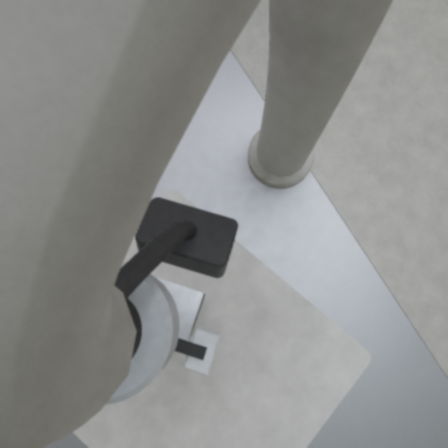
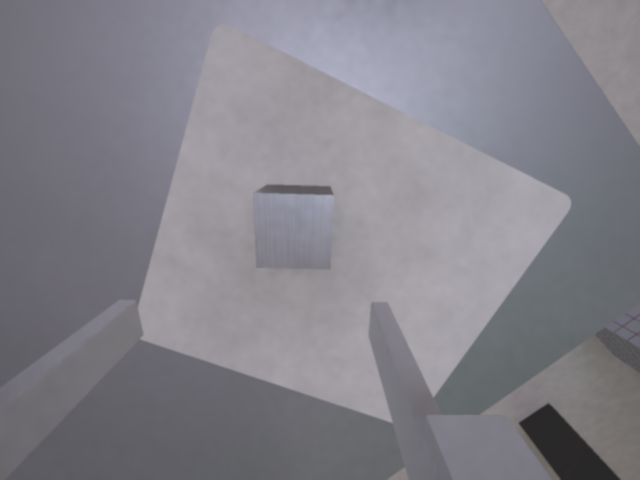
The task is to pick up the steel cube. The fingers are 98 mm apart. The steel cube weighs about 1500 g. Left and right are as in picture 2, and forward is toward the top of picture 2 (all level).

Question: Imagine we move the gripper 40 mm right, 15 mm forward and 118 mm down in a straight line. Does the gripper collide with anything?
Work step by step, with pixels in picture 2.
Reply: Path of the gripper's tip: (256, 316) to (333, 219)
Height above the table: 146 mm to 28 mm
After 96 mm, a finger hits the steel cube at (255, 242).
Answer: Yes
